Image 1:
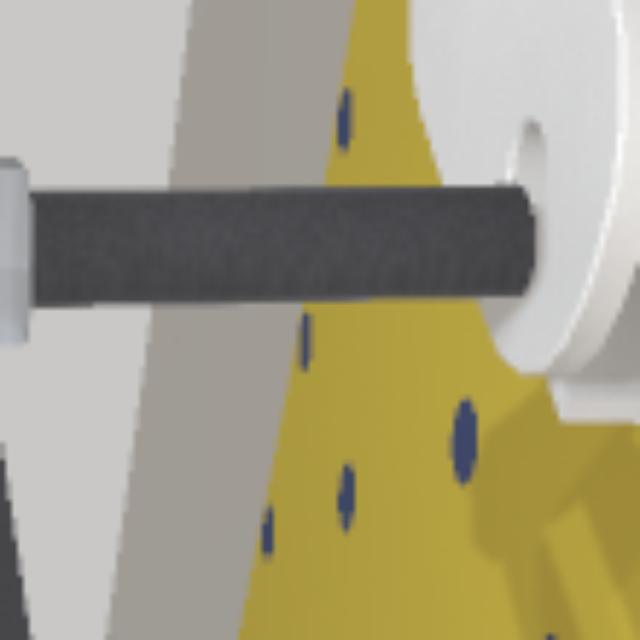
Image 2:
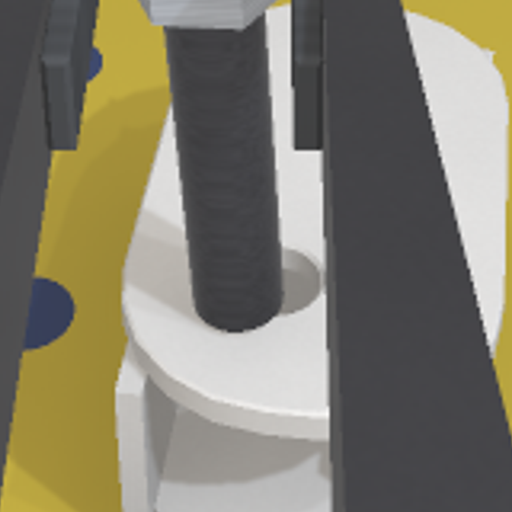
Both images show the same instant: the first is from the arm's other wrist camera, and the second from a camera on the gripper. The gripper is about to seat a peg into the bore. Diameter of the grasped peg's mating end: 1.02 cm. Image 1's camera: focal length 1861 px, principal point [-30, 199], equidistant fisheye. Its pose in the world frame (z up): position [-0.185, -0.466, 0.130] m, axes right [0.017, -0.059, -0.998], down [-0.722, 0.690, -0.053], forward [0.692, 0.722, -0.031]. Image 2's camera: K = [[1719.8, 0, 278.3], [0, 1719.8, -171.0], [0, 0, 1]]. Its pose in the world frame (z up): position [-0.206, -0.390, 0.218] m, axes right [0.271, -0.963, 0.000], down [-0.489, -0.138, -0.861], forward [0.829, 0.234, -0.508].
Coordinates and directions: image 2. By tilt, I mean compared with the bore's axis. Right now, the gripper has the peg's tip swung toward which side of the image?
Right
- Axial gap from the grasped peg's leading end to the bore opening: 1.1 mm
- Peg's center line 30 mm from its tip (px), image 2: [220, 94]
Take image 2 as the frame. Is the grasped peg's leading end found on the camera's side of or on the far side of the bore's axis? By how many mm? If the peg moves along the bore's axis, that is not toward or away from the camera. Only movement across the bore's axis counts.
Camera's side, 3.9 mm
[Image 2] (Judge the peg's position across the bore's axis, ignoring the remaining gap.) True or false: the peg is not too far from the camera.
True
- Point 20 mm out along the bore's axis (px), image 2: [273, 142]
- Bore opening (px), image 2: [273, 277]
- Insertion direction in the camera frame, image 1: [1.00, 0.05, 0.03]
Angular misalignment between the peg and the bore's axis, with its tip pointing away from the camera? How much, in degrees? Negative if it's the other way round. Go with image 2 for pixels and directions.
3
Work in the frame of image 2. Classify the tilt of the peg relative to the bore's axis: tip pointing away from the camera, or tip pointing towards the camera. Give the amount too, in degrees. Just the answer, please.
Away, 3 deg
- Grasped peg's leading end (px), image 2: [238, 296]
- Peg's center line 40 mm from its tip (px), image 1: [79, 248]
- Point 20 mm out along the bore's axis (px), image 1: [315, 170]
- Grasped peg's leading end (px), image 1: [517, 240]
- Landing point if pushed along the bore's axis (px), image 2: [238, 303]
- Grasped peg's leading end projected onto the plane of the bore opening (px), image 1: [528, 241]
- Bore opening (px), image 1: [526, 182]
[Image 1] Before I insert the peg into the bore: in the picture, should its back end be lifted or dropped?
Lifted
